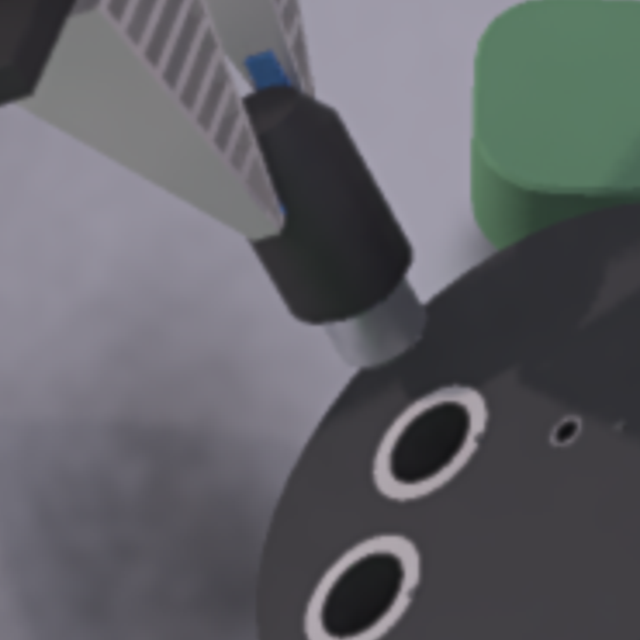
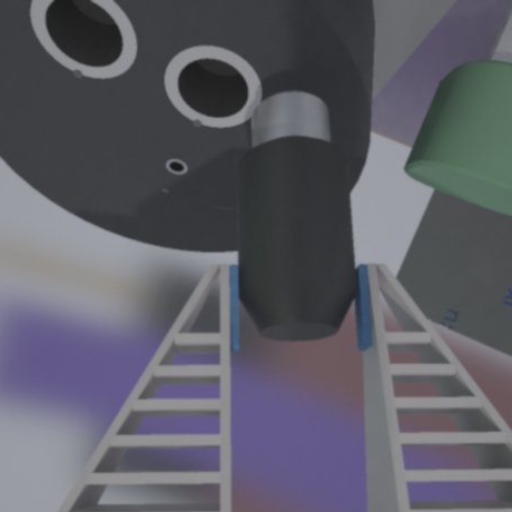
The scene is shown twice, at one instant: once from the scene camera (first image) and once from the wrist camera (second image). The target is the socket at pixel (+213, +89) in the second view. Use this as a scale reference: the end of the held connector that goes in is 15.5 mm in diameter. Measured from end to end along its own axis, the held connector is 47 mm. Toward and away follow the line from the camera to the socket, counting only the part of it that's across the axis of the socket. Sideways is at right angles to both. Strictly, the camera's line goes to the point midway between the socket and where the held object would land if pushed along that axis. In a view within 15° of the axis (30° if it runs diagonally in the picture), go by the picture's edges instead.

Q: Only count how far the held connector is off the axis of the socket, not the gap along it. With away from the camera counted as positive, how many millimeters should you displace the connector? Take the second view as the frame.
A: 5.9 mm
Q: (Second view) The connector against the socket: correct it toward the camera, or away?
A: away
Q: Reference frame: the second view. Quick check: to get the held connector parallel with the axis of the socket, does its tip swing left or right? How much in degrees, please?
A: Right, 10°
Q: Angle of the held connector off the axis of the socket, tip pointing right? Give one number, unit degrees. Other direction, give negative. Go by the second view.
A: -10
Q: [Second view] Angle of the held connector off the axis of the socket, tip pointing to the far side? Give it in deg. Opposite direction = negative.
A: -9
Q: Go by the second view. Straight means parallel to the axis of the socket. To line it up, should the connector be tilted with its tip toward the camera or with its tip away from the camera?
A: Tilt it 9° with its tip away from the camera.
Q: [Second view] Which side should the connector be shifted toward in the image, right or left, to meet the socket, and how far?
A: Left, 16.5 mm
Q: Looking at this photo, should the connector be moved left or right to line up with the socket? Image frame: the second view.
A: It should be moved left.
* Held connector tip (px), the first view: [388, 345]
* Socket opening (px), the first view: [429, 442]
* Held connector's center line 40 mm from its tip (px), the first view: [277, 149]
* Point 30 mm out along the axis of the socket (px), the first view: [312, 327]
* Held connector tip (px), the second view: [289, 107]
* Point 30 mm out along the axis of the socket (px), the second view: [188, 199]
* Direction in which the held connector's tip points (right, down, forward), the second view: [-0.01, -0.97, 0.26]
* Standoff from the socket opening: 7.3 mm
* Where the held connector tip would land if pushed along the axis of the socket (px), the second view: [292, 82]
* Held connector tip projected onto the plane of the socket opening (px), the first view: [416, 372]
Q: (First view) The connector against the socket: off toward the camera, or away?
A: away
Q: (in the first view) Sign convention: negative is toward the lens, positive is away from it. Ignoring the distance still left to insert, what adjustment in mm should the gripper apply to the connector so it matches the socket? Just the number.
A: -16.3
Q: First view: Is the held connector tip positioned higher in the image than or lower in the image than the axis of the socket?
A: Higher
